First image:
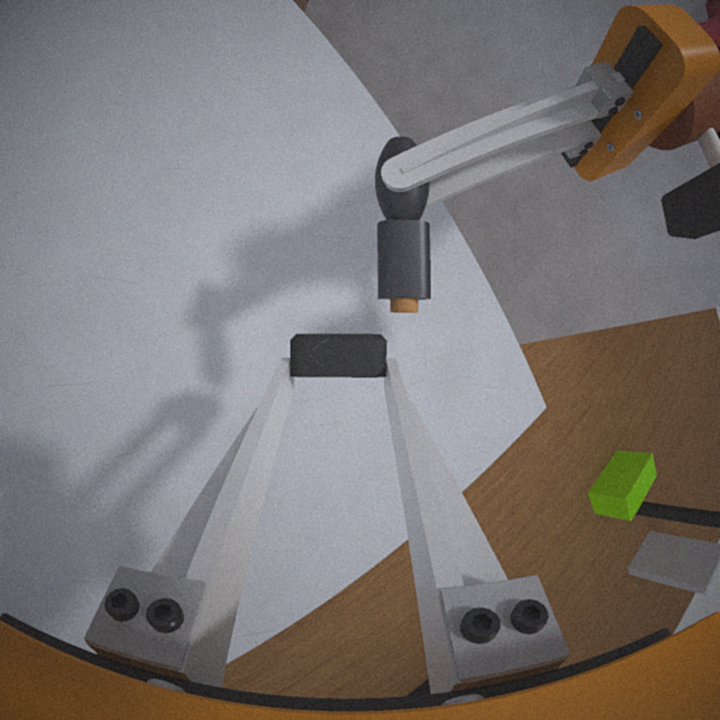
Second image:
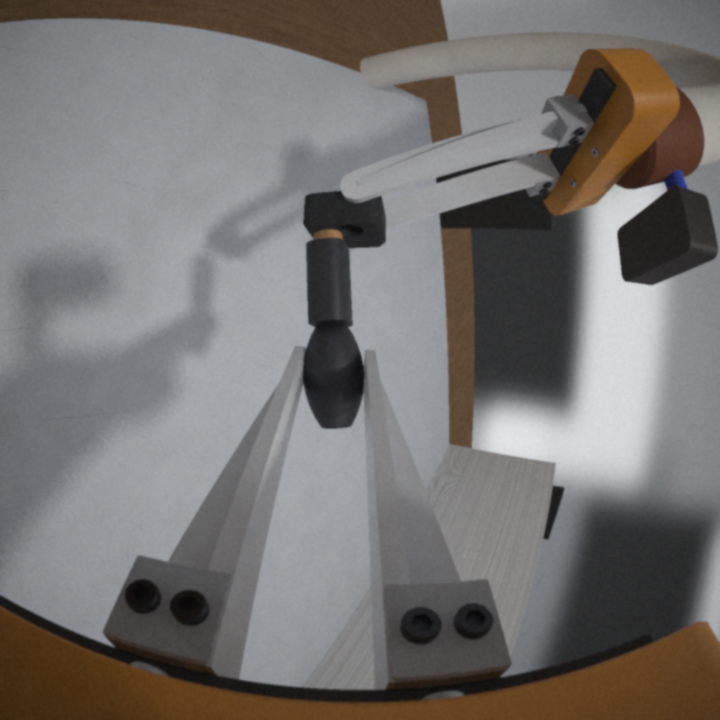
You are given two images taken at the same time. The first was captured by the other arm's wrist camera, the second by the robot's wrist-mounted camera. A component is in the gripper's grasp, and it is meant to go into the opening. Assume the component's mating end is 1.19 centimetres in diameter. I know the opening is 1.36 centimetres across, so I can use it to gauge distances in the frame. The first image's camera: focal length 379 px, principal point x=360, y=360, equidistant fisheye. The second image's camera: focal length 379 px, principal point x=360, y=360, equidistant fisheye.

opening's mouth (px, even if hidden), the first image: x=358, y=334
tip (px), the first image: x=404, y=312
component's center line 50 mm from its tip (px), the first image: x=402, y=198
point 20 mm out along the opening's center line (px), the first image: x=358, y=285
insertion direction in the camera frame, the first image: [-0.01, 1.00, 0.04]
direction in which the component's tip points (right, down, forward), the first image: [0.00, 0.99, 0.10]
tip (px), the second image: x=327, y=234
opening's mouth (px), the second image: x=349, y=230
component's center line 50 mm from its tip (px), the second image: x=332, y=355
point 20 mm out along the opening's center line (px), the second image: x=348, y=271
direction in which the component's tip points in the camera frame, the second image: [-0.05, -1.00, 0.06]
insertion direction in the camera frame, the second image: [0.01, -1.00, 0.06]
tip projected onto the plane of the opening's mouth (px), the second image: x=328, y=214
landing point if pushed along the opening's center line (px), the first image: x=404, y=335
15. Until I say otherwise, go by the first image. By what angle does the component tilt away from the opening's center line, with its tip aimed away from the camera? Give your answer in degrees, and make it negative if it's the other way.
4
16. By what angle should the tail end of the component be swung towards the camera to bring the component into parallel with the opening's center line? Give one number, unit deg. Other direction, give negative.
-4
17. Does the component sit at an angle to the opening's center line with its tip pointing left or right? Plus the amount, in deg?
0°
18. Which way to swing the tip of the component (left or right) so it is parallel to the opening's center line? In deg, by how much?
0°
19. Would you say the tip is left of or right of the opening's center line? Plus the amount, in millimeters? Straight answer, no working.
right, 19 mm
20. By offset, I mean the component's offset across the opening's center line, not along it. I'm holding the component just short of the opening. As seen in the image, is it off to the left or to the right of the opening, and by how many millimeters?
To the right, 19 mm
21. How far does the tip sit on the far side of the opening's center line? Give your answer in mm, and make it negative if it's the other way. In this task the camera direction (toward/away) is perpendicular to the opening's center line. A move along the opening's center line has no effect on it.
7
